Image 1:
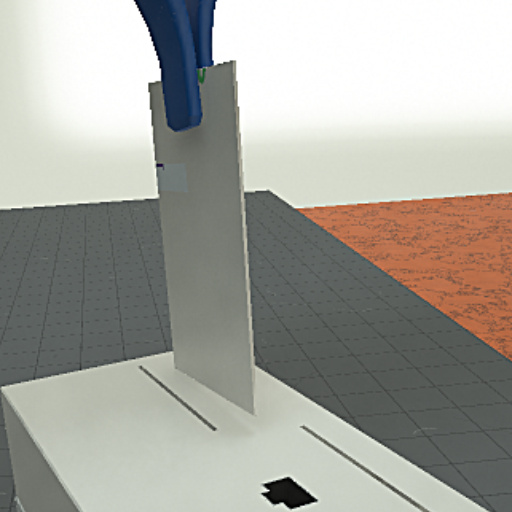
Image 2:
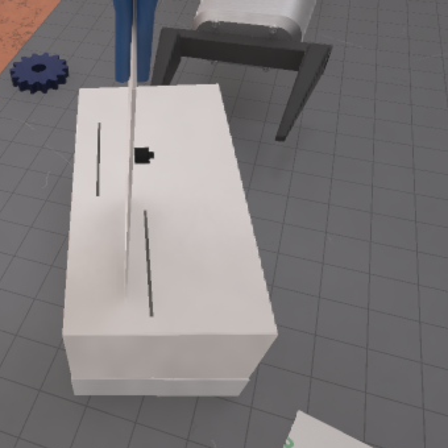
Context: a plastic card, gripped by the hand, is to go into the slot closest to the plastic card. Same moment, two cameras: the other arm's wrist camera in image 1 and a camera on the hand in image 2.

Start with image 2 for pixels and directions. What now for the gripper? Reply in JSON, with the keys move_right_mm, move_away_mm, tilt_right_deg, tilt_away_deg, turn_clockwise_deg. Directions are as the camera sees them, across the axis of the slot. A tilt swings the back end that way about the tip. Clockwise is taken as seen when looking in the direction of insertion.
{"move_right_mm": 9.4, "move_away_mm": -7.1, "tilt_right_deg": 0, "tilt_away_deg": 5, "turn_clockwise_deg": -1}
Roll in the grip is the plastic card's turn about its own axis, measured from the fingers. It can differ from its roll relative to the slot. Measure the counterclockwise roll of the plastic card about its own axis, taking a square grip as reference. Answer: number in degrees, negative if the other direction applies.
0
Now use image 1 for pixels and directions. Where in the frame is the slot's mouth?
(173, 395)
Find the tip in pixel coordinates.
(211, 389)
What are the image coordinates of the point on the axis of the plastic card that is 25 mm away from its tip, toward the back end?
(205, 305)
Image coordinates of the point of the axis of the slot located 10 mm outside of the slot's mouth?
(171, 363)
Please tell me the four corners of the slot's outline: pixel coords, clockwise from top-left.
(138, 367), (142, 366), (216, 428), (211, 429)
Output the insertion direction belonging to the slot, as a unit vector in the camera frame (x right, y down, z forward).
[0.05, 0.92, 0.39]
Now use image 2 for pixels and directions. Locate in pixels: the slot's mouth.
(148, 259)
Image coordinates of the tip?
(126, 240)
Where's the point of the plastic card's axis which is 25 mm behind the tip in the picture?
(127, 197)
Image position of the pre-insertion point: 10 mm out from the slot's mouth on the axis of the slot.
(149, 242)
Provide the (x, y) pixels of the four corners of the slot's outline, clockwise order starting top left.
(143, 211), (146, 211), (153, 314), (149, 314)
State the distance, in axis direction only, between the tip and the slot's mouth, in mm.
2.7
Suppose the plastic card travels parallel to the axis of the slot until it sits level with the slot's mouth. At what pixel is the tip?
(126, 244)
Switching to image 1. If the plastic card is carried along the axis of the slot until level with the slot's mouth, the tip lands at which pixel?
(212, 398)
